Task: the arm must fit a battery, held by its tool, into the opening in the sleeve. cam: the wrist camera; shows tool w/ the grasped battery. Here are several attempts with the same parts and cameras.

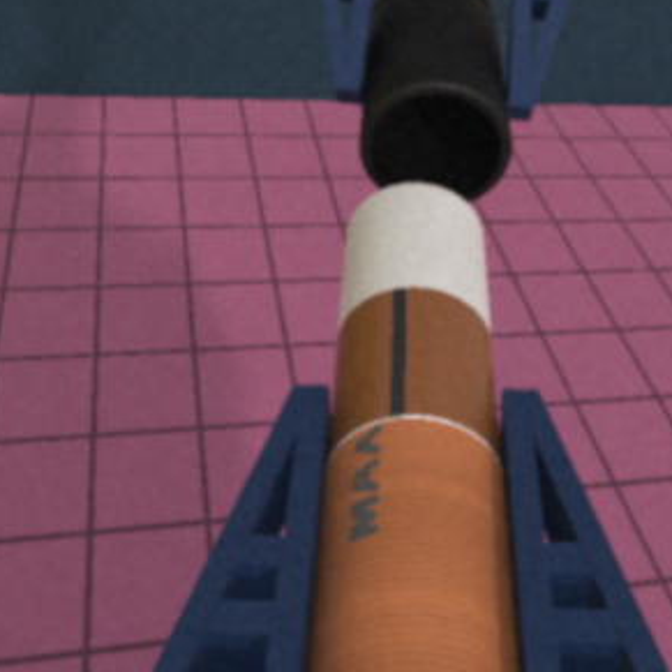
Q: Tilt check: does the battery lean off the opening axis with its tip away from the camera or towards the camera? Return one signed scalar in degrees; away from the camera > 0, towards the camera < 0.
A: 0
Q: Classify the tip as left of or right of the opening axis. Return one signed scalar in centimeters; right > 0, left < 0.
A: -0.23
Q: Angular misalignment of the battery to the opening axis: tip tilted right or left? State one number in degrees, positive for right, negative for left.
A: 0
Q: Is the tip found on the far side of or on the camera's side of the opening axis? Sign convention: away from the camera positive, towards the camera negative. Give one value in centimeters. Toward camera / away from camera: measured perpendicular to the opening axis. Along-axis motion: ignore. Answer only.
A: 0.41
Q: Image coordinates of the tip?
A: (414, 236)

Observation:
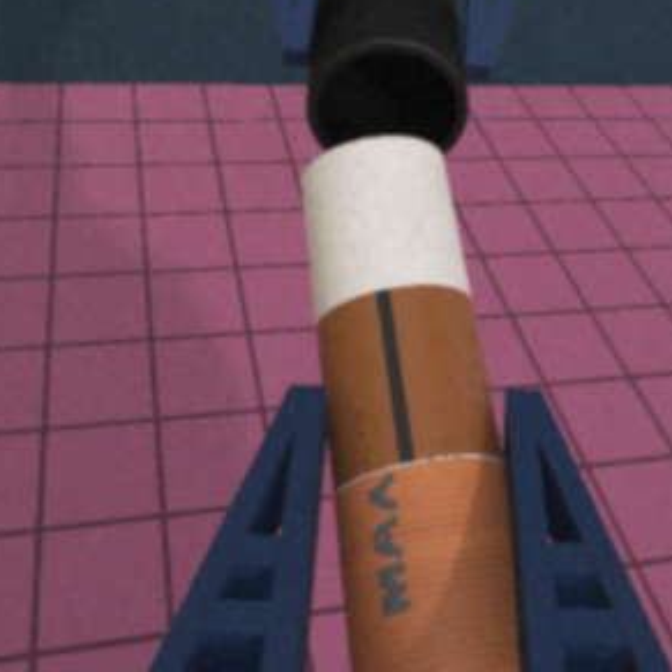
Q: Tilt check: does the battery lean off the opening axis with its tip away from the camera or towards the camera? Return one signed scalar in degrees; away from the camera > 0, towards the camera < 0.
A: -25
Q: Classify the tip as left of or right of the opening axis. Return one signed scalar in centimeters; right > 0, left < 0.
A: -0.15
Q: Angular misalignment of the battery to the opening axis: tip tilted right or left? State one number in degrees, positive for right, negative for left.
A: -9
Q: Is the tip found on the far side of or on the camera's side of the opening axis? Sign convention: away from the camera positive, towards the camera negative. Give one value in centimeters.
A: 0.26
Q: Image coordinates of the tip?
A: (372, 169)

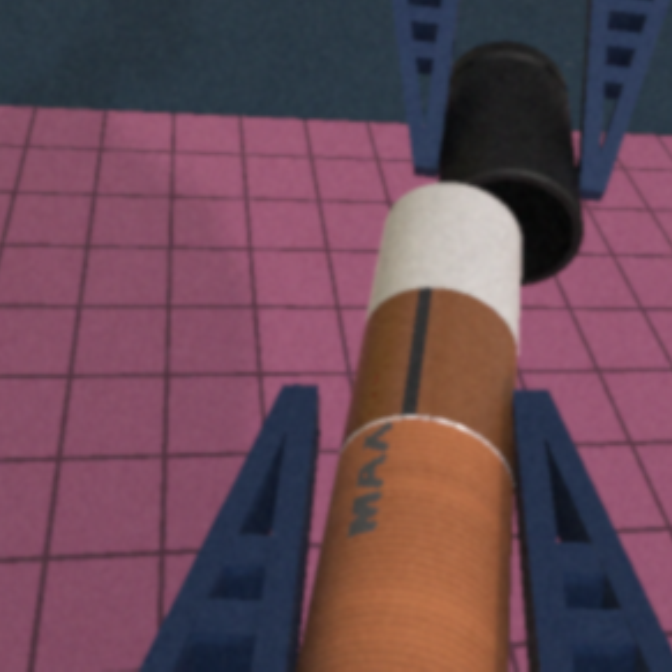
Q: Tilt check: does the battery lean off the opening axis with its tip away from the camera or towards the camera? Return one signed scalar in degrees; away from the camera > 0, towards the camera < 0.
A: 0
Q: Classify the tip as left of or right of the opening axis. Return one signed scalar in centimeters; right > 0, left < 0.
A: -0.63
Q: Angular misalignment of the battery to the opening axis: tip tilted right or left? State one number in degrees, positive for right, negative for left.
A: 3
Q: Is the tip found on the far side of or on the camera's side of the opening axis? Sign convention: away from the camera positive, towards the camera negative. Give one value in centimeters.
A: -0.81
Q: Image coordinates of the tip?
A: (452, 236)

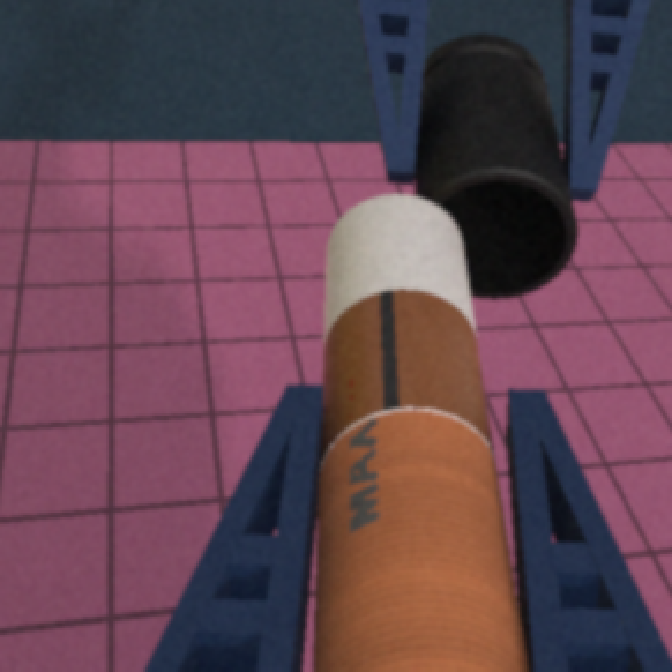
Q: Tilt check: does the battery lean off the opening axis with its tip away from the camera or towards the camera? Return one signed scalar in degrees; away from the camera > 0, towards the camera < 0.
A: 3
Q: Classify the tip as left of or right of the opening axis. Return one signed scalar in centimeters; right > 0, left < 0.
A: -1.08
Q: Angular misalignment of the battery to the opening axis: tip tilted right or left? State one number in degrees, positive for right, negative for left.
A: -3
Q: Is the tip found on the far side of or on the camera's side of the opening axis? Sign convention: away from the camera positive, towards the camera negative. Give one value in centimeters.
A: 0.05
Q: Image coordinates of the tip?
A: (394, 250)

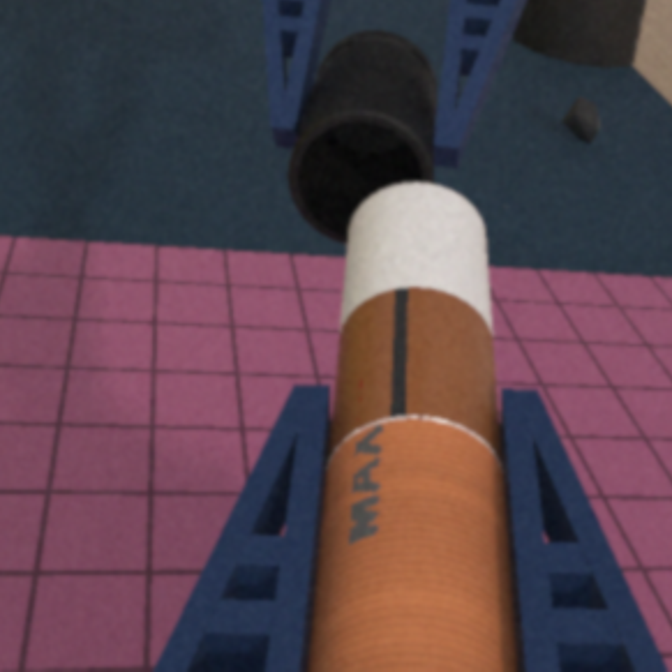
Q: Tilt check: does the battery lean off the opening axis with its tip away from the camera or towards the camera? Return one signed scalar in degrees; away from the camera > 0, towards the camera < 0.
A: -11
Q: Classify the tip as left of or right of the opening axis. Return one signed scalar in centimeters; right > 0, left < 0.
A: 0.69
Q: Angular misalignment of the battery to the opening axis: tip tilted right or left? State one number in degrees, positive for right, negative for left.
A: -3
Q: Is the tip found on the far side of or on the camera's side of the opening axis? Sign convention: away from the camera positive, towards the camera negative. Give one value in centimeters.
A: -0.13
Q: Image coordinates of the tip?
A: (417, 235)

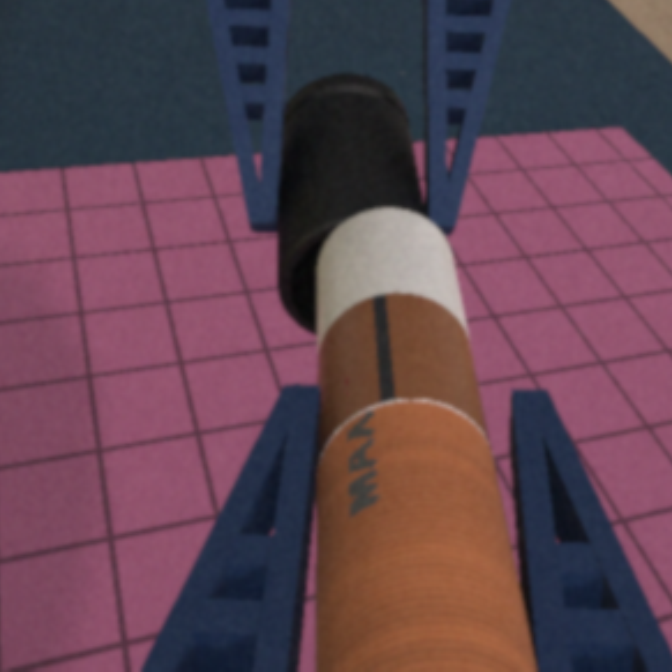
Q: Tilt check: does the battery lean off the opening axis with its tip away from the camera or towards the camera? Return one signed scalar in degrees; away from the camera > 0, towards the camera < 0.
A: 9
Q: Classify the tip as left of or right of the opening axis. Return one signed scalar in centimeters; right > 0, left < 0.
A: 0.31
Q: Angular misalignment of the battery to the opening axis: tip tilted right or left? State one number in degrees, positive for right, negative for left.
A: 1
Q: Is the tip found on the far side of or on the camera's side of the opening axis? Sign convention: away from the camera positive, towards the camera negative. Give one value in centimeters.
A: -0.28
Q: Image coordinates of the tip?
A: (385, 267)
